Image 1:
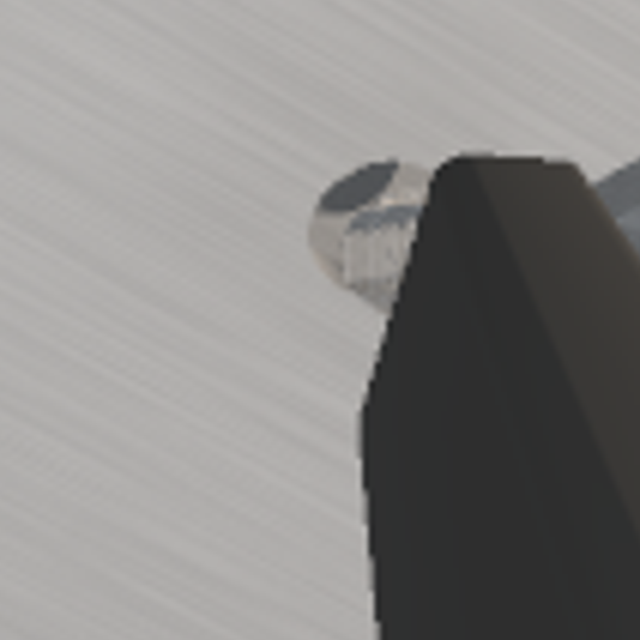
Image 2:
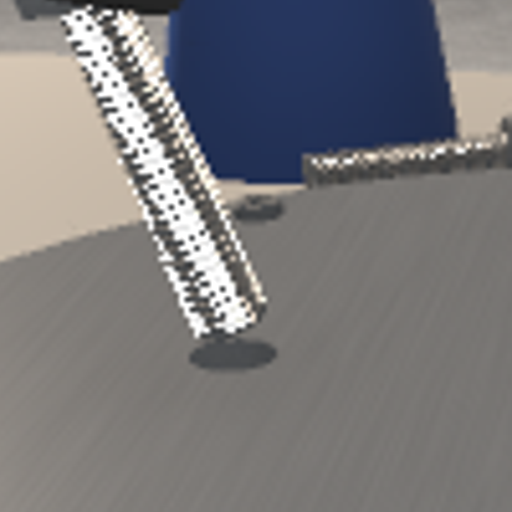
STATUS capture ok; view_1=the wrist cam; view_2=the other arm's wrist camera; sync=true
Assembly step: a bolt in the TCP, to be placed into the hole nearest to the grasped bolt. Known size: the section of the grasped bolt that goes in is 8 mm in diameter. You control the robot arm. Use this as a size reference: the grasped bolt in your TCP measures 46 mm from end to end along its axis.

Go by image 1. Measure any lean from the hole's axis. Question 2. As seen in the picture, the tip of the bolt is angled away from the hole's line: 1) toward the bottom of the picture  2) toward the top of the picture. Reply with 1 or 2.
1
